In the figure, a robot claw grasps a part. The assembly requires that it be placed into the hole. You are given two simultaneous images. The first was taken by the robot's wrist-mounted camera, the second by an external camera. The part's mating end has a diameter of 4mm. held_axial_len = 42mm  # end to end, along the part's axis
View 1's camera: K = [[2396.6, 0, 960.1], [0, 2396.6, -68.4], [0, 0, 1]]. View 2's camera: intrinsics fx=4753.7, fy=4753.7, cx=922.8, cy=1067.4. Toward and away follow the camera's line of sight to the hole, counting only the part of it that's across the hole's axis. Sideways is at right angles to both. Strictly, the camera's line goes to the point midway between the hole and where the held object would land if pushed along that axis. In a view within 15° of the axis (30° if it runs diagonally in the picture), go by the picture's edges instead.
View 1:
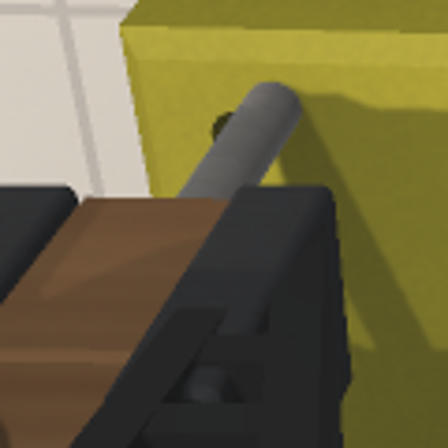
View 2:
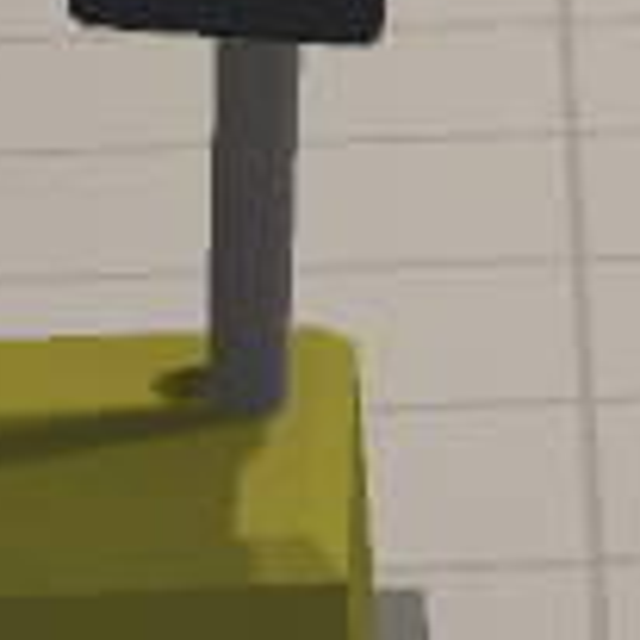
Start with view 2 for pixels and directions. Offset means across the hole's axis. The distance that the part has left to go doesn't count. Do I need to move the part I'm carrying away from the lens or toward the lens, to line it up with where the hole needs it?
I need to move it away from the lens.

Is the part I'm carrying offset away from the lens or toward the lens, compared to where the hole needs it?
It's offset toward the lens.

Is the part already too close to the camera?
Yes

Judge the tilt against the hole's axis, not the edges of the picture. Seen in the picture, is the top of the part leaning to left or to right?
right

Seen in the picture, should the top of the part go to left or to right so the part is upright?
left

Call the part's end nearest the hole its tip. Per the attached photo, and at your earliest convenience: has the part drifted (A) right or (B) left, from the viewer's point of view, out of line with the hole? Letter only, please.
A

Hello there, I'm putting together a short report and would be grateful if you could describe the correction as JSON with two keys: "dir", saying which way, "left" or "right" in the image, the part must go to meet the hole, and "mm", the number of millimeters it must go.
{"dir": "left", "mm": 2.6}

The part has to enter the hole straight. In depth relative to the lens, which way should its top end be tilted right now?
Away from the lens

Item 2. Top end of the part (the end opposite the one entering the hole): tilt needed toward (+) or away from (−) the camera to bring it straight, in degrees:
-4°

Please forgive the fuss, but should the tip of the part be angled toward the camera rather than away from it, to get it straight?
Yes
